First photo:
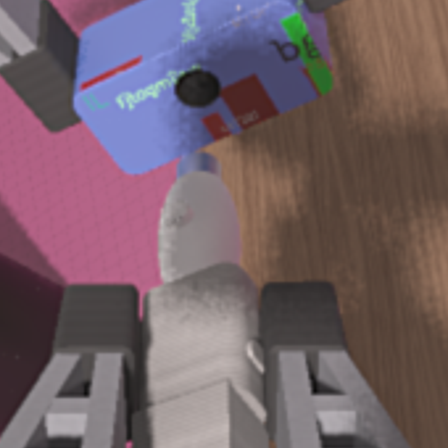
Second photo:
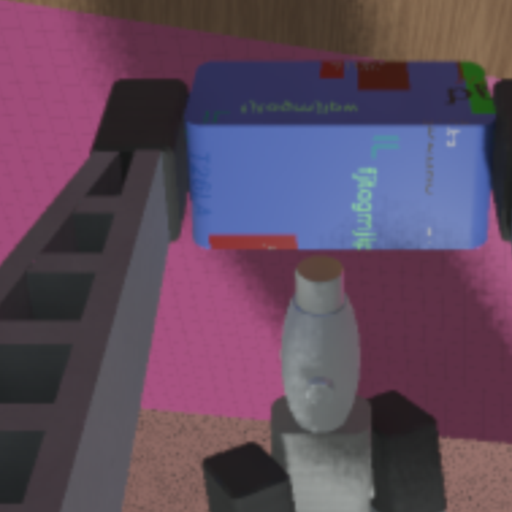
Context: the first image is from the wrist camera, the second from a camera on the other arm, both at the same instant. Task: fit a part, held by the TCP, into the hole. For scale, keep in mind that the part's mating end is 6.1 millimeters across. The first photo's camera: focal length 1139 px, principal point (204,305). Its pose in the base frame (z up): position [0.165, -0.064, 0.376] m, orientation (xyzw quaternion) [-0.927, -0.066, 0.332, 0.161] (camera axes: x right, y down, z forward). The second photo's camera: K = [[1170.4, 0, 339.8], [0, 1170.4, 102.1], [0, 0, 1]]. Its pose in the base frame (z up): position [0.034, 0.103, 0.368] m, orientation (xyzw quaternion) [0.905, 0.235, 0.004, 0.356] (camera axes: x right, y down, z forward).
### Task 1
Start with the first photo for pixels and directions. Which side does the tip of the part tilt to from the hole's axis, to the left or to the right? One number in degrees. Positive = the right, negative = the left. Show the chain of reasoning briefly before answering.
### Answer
Tip at (198,168)
30 mm back along its center line: (200,334)
If it were straight, that would be at (201,334)
The difference has a component of 0.9 px to the left
At about 8.53 px/mm, that's 0.9 / 8.53 = 0.1 mm
Its back end leans asin(0.1 / 30) = 0° that way
Answer: 0

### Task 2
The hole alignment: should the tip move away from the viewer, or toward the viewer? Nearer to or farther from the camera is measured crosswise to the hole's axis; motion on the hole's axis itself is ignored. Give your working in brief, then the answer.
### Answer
The first photo: tip at (198,168), hole at (197,88)
The second photo: tip at (320,268), hole at (338,215)
Let g be the gap along the axis, d the offset away from the first photo's camera, and s the offset to the right in the first photo
s ≈ 0.0 mm
In the first photo it looks 10.5 mm out along the axis: 0.59 g + 0.81 d = 10.5
In the second photo it looks 6.7 mm out along the axis: 0.84 g - 0.47 d - 0.25 s = 6.7
Solving: g = 10.8 mm, d = 5.1 mm
Answer: Toward

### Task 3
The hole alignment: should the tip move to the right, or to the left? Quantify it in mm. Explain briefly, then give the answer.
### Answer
Tip at (198,168), hole at (197,88)
Gap along the axis ≈ 10.8 mm
Pushed straight in, it lands at (198,118)
Its miss has a component of 0.0 px to the right
Scale that way ≈ 7.14 px/mm
Offset = 0.0 / 7.14 = 0.0 mm
Answer: 0.0 mm

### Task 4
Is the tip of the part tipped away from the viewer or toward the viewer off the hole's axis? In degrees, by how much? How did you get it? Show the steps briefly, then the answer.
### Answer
If it were straight, the part would be seen about 40° from end-on
It's seen about 40° from end-on
Its back end leans 40 - 40 = 0°
Answer: 0 degrees
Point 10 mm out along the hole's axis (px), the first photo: (198,134)
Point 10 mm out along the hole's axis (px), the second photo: (338,284)
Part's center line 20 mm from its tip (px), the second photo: (320,391)
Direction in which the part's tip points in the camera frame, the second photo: [0.00, -0.89, -0.45]
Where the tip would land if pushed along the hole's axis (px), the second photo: (319,196)
